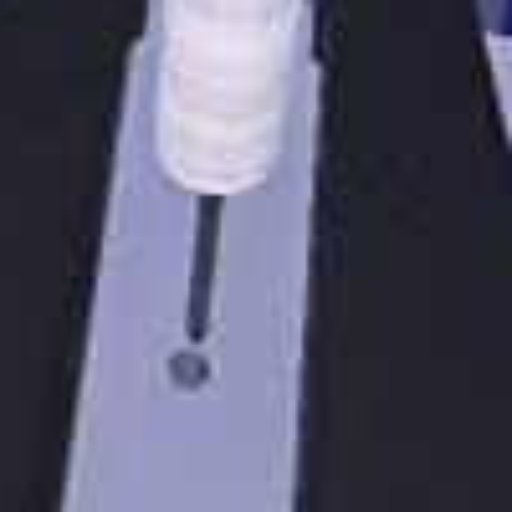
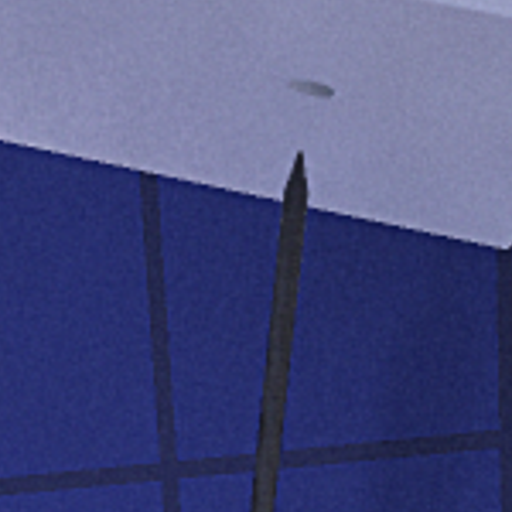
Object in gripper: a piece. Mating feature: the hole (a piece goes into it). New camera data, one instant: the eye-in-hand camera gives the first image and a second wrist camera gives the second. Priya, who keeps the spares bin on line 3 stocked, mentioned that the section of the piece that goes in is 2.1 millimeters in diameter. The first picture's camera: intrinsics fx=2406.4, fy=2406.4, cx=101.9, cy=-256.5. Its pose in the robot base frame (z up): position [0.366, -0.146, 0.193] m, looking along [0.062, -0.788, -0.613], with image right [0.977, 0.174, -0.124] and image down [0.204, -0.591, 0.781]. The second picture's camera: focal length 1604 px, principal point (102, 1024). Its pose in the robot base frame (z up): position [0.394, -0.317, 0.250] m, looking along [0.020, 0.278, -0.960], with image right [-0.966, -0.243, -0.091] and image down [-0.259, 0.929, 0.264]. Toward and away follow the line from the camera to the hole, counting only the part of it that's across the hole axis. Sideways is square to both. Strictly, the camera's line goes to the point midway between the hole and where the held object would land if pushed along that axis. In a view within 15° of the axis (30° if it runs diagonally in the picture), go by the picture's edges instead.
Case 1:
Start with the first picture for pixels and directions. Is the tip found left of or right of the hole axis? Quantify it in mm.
0.3 mm left
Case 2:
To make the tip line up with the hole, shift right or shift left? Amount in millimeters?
0.3 mm right
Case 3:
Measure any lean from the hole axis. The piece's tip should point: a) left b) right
a
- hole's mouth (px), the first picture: (188, 369)
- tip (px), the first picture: (195, 344)
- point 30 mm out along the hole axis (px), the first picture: (249, 228)
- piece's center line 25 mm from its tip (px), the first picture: (208, 219)
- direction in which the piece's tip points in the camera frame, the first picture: [-0.01, 0.62, 0.79]
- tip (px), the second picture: (300, 150)
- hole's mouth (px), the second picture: (311, 88)
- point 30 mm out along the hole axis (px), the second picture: (228, 462)
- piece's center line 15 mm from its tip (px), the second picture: (280, 342)
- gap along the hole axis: 4.6 mm
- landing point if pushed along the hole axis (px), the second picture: (314, 90)
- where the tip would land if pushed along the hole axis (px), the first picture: (186, 364)
